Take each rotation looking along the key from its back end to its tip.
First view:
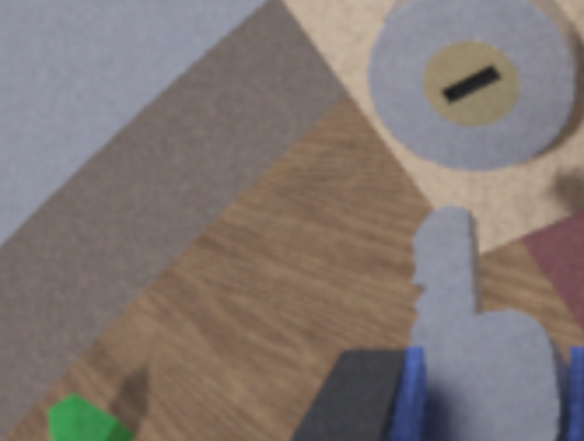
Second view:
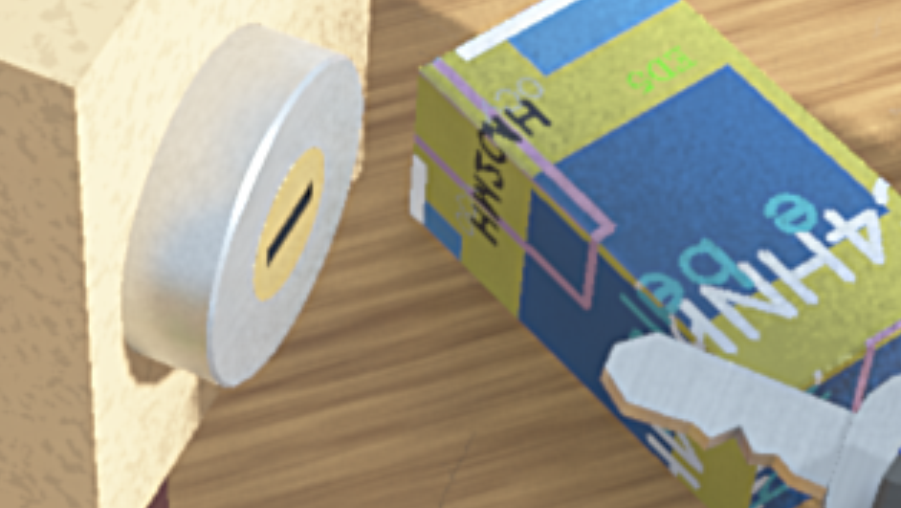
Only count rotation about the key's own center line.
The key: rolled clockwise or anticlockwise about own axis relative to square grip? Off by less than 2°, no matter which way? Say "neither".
anticlockwise
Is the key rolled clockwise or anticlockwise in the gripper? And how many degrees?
anticlockwise, 29°
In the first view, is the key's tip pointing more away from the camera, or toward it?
away
